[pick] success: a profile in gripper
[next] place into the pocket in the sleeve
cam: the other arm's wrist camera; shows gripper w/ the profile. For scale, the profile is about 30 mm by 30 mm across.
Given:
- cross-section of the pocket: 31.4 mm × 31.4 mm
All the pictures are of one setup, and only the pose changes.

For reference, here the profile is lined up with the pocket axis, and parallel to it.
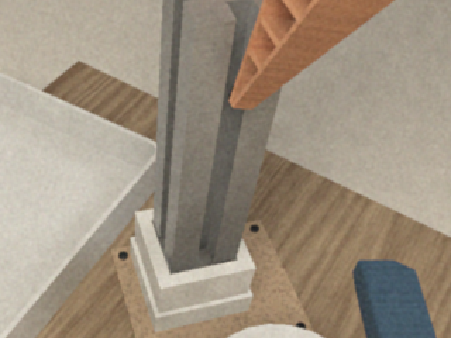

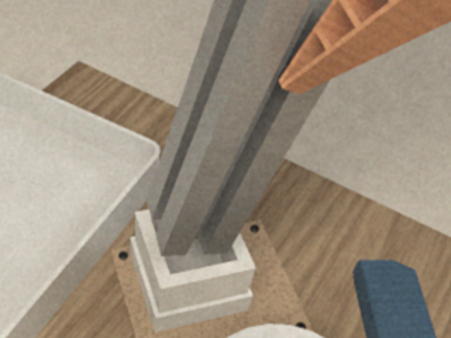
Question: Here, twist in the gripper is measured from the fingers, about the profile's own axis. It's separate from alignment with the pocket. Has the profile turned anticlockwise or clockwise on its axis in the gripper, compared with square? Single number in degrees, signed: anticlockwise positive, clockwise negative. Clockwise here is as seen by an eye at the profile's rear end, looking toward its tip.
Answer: 0
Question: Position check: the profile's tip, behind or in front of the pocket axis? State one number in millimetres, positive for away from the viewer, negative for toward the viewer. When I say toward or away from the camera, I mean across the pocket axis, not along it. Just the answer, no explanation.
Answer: -2.3
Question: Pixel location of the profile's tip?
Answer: (186, 226)
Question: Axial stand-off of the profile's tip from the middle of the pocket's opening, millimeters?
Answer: 11.4 mm

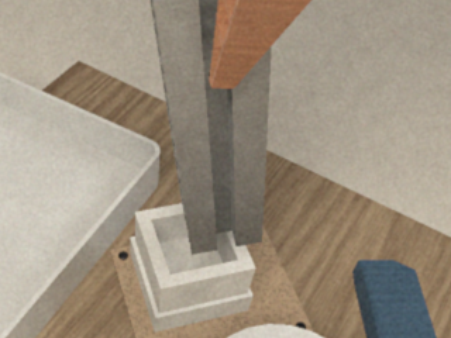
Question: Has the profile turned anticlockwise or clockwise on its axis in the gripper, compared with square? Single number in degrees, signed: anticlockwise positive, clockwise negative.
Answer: 0
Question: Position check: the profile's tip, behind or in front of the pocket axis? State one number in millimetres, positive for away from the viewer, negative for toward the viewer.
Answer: +3.2
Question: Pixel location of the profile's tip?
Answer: (220, 220)
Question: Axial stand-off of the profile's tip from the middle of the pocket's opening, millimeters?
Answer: 12.4 mm

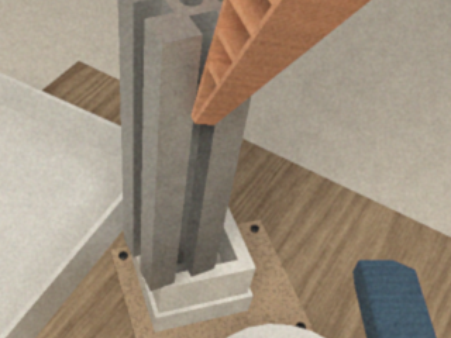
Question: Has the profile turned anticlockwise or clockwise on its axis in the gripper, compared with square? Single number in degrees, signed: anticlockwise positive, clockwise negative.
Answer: +8
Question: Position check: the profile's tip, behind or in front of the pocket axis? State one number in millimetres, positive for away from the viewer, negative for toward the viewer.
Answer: -11.1
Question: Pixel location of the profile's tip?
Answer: (168, 253)
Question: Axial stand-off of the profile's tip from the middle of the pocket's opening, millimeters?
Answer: 2.2 mm

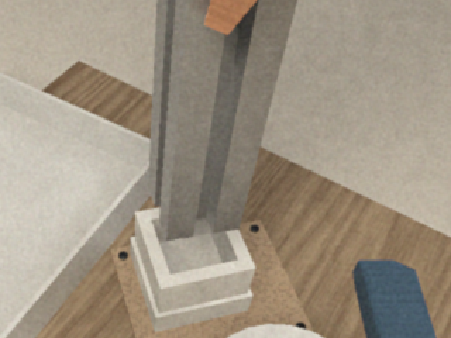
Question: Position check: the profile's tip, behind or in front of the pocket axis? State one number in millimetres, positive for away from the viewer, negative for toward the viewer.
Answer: -4.2
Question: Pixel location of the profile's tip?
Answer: (192, 207)
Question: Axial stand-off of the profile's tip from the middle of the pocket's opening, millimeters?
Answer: 26.5 mm

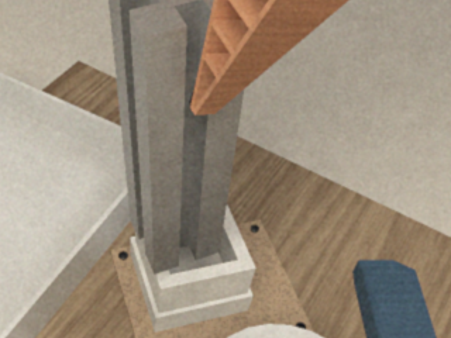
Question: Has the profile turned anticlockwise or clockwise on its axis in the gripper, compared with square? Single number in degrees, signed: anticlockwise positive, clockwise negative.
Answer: 0
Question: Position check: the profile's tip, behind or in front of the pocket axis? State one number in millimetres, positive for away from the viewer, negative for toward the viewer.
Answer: -4.3
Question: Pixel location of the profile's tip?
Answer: (174, 236)
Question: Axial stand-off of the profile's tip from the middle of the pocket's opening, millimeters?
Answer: 6.2 mm

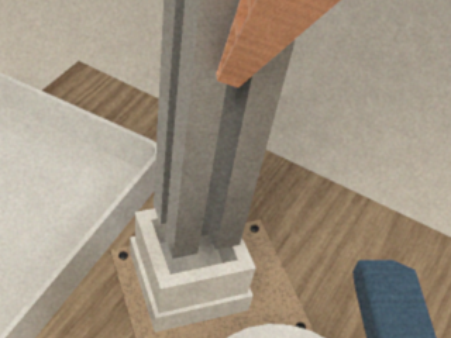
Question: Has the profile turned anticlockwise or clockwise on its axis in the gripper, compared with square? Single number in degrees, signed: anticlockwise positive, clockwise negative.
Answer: +18
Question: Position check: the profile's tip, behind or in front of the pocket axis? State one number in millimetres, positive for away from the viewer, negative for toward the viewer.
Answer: +0.2
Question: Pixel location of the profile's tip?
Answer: (195, 224)
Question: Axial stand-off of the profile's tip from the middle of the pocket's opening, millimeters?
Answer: 10.3 mm

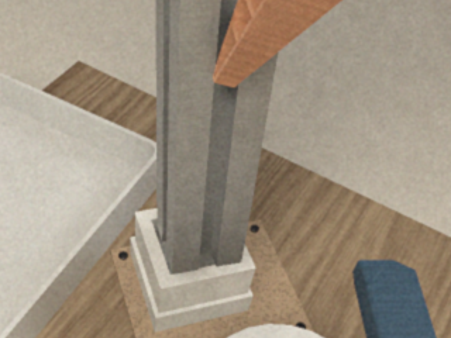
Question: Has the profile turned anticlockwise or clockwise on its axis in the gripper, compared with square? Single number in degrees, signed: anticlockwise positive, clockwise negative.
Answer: +7
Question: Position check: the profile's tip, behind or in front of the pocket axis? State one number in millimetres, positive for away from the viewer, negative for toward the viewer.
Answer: -6.4
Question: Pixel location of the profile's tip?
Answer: (197, 242)
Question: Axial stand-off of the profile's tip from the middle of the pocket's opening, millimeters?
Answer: 6.3 mm
